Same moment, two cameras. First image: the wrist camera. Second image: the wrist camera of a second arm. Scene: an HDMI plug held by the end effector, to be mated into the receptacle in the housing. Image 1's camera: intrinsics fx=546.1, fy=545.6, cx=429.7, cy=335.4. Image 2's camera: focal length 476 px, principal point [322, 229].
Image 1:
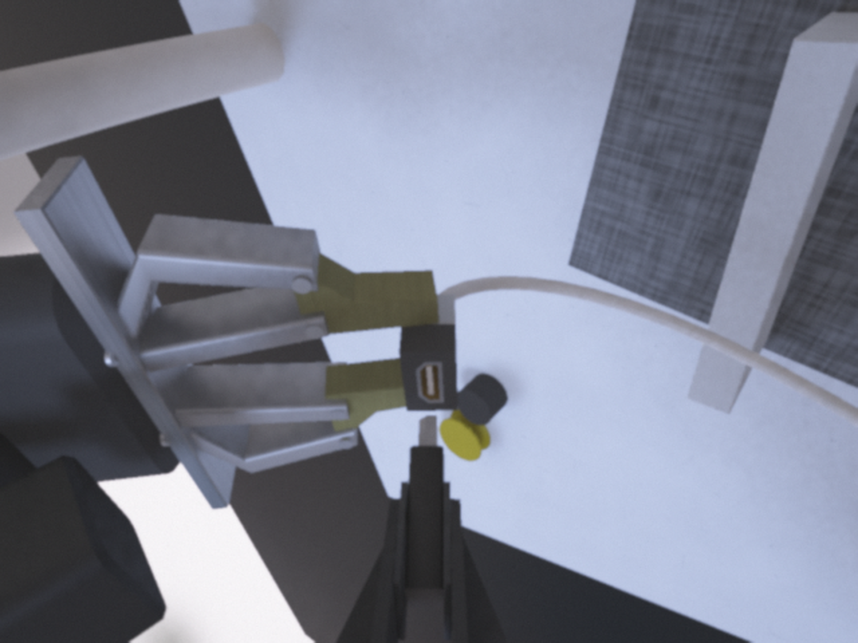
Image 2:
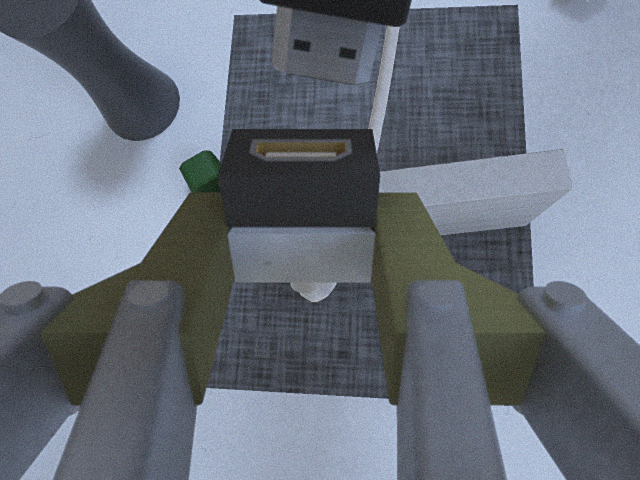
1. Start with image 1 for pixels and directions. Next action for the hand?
Swing the HDMI plug's rear end 9.1 deg closer to the camera, pivoting on its tip. Shift the HDMI plug 3.2 mm closer to the camera. Then push it straight in.
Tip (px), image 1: [428, 428]
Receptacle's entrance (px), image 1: [430, 383]
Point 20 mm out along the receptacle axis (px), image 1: [428, 445]
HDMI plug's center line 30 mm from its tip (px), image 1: [426, 549]
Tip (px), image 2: [320, 74]
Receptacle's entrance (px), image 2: [300, 150]
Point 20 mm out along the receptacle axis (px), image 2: [296, 17]
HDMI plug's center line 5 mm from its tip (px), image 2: [326, 38]
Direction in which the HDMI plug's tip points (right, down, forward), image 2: [-0.16, 0.76, 0.63]
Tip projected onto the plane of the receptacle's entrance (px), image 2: [320, 150]
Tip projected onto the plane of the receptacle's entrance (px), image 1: [429, 390]
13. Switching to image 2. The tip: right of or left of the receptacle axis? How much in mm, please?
Right, 3.2 mm
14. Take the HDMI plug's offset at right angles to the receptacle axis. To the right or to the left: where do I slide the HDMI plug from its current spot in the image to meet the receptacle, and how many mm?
To the left, 3.2 mm
